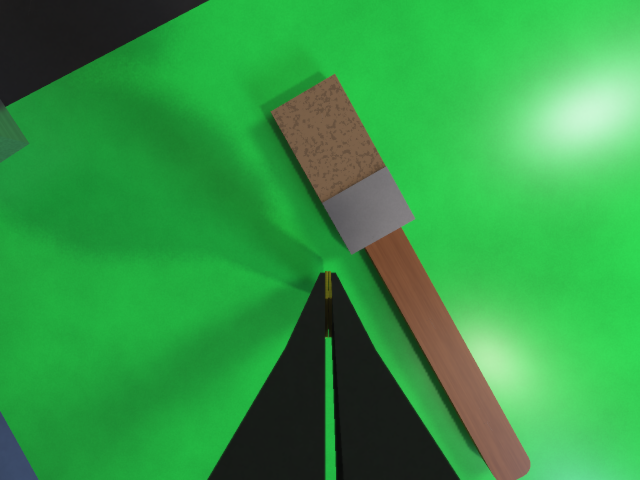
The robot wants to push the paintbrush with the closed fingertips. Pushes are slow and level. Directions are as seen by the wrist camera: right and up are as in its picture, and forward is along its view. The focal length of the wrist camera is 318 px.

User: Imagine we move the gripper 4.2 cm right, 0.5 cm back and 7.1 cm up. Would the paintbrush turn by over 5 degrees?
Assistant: Yes
